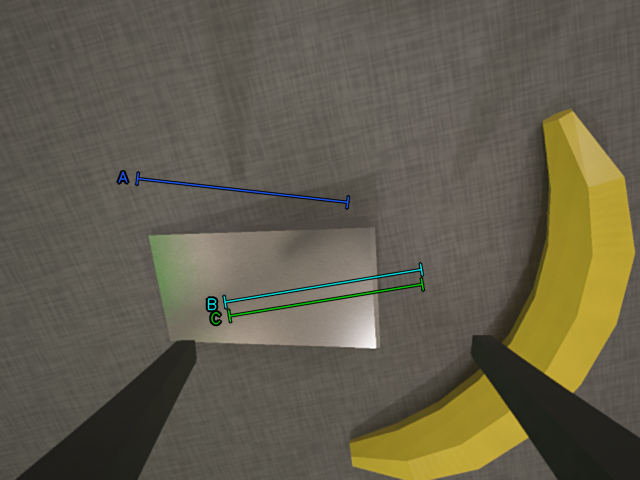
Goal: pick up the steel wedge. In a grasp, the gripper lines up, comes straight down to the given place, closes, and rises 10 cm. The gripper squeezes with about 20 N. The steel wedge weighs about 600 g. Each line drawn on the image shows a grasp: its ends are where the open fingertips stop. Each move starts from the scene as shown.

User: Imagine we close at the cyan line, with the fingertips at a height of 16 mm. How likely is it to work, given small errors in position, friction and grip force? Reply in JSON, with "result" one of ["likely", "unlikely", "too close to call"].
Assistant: {"result": "unlikely"}

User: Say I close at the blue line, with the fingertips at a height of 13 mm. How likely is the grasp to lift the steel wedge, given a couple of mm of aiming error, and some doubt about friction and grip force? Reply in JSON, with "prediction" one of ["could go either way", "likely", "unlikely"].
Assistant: {"prediction": "unlikely"}
